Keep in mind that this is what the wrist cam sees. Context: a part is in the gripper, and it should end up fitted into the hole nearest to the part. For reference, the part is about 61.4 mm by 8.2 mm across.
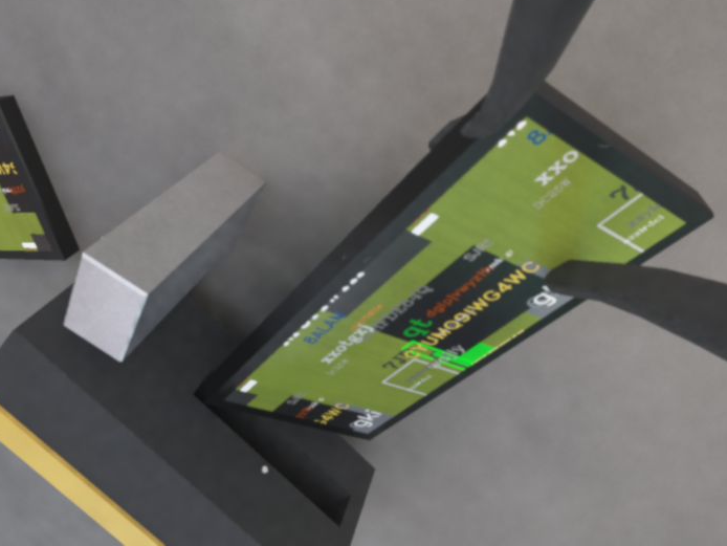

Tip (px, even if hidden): [292, 412]
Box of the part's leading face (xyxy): [205, 381, 366, 439]
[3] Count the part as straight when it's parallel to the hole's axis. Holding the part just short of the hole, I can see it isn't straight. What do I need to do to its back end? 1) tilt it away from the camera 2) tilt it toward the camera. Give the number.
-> 1
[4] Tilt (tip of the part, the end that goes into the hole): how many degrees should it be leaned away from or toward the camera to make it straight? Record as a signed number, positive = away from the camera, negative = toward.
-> -2°
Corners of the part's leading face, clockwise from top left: [207, 381], [364, 420], [366, 439], [205, 402]
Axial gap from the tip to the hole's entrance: 11.1 mm
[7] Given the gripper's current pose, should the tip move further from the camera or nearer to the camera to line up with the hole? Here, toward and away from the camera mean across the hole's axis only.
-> Nearer
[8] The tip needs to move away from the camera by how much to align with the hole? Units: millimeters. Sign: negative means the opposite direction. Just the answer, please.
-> -2.9
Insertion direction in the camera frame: [-0.64, 0.53, 0.55]
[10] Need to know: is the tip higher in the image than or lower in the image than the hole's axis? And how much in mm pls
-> Higher, 7.1 mm
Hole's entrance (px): [276, 447]
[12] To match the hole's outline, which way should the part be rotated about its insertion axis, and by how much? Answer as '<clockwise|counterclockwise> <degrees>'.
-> clockwise 28
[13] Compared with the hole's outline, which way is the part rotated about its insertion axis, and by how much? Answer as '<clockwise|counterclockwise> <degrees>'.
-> counterclockwise 28
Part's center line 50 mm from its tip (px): [387, 336]
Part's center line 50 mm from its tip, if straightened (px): [399, 348]
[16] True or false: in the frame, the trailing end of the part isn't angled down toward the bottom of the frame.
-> True
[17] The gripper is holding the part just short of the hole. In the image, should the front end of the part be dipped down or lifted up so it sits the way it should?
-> up
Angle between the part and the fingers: 47 deg
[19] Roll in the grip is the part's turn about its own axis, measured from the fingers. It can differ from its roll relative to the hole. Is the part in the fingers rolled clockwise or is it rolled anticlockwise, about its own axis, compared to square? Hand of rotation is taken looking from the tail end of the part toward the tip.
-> Anticlockwise
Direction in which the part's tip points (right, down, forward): [-0.58, 0.60, 0.56]
